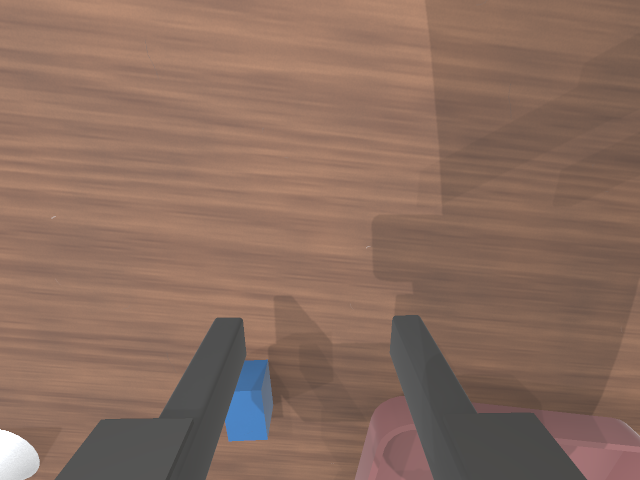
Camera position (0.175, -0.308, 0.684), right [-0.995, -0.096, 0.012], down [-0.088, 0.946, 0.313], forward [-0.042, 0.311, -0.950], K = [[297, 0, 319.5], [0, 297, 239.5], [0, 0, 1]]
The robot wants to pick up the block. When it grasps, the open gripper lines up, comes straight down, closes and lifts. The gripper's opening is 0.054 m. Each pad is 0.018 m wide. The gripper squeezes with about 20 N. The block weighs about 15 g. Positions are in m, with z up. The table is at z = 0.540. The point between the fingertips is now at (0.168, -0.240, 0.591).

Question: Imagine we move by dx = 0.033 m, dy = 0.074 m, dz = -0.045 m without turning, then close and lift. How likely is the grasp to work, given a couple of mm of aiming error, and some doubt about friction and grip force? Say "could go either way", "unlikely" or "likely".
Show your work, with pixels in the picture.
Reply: Open fingertips: (204, 391) and (296, 389)
Their height above the table: 0.006 m
Way in: clear.
The fingers overlap it by 0.017 m from their tips.
Width at the pads: 0.021 m
Once gripped, the pads press on it head-on.
Weight: about 15 g
Center of mass: (248, 399), 0.000 m horizontally from the middle of where it's gripped
The pads can hold that.
Answer: likely

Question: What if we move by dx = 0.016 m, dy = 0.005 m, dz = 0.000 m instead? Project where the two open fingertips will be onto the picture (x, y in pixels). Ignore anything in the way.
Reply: (202, 344) and (347, 342)

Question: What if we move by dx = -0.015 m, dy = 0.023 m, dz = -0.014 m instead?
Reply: (286, 363) and (408, 361)

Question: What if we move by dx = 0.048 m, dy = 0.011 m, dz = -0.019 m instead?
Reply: (144, 323) and (268, 321)

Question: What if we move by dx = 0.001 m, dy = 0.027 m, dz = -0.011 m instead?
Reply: (248, 375) and (372, 373)

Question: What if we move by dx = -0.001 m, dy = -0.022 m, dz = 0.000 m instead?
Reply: (249, 284) and (405, 283)

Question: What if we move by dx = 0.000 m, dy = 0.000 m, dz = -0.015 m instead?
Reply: (253, 314) and (382, 313)

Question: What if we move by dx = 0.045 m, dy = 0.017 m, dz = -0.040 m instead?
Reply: (172, 309) and (279, 308)
